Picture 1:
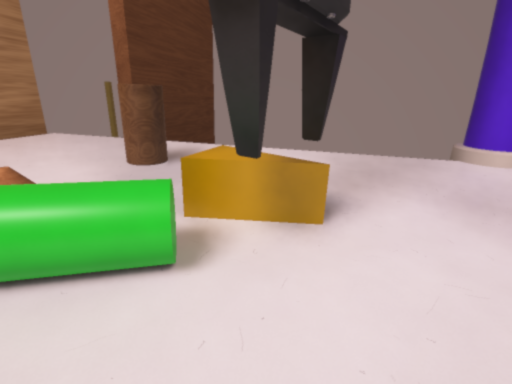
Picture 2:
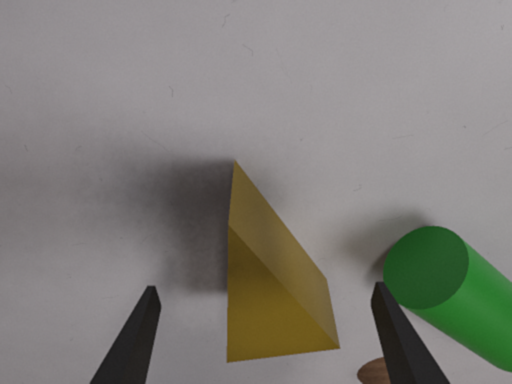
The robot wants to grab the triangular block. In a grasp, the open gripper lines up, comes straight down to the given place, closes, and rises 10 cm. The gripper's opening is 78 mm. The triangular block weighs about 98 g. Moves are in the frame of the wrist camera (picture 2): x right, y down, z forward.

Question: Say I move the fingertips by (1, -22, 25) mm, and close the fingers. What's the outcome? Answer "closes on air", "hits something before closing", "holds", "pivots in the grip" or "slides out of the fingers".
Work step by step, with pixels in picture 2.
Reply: Open fingertips: (177, 228) and (357, 225)
Their height above the table: 18 mm
Way in: clear.
The fingers overlap it by 24 mm from their tips.
Width at the pads: 20 mm
Once gripped, the pads press on it about 20° from head-on.
Weight: about 98 g
Center of mass: (267, 283), 36 mm horizontally from the middle of where it's gripped
The pads can hold that.
Answer: holds
